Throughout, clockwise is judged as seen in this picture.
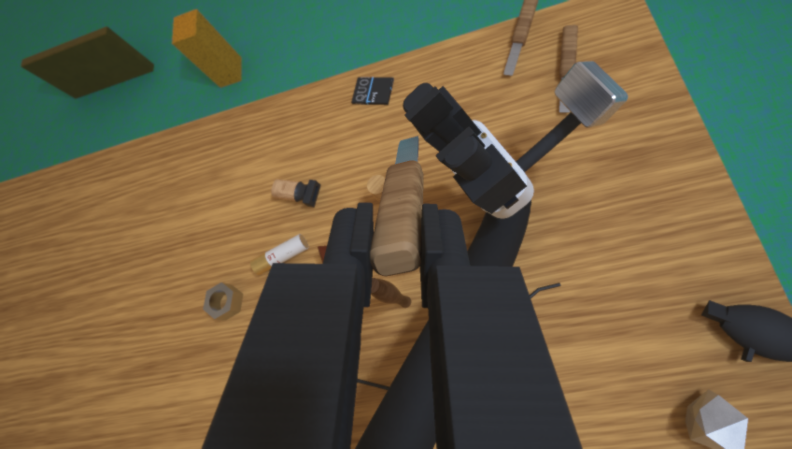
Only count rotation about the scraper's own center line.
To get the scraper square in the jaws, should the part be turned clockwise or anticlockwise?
clockwise
